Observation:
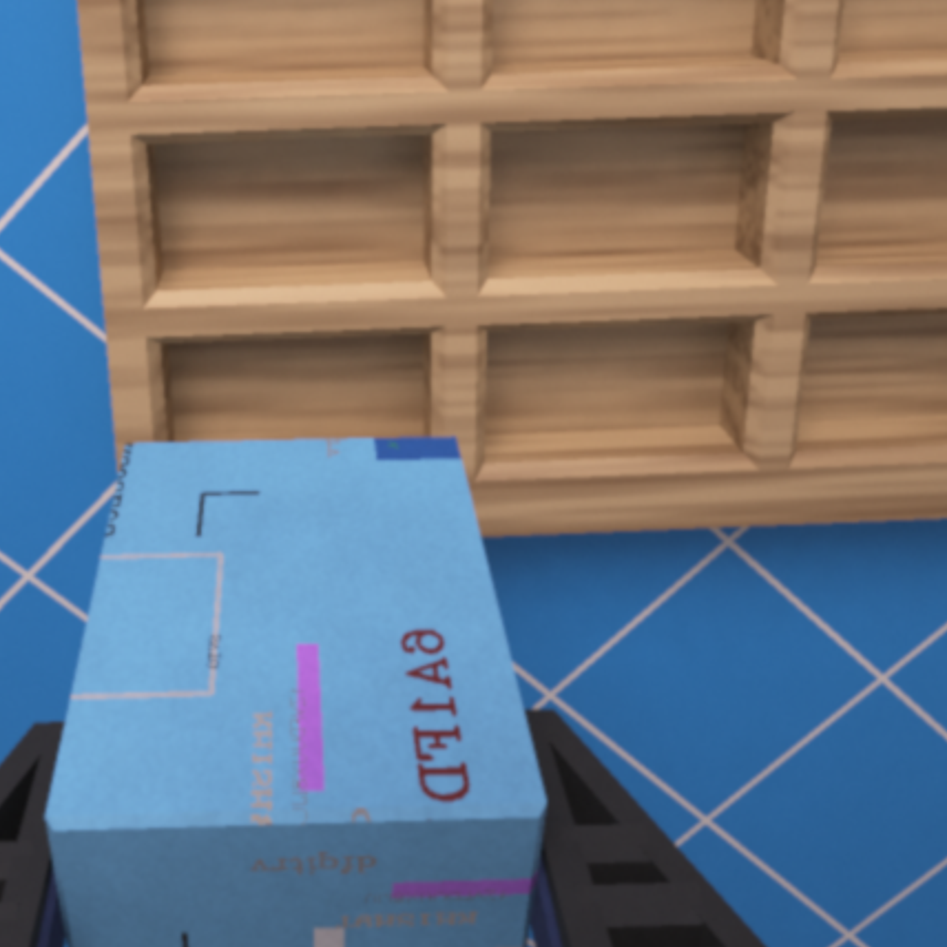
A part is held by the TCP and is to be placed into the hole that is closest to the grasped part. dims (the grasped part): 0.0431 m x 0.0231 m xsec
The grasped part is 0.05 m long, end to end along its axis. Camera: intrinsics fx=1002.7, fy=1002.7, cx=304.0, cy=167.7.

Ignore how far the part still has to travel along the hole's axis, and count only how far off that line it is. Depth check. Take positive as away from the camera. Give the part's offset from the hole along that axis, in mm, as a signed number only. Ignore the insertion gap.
-1.6
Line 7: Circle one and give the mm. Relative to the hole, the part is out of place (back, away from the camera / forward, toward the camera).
Forward, toward the camera, 1.6 mm
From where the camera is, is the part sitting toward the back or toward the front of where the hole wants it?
front
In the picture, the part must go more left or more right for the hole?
More right
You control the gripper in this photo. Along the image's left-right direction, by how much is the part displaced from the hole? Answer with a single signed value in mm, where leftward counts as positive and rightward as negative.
+1.4 mm
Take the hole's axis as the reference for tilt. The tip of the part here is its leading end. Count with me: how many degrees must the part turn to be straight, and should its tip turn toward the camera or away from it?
9 degrees, away from the camera.
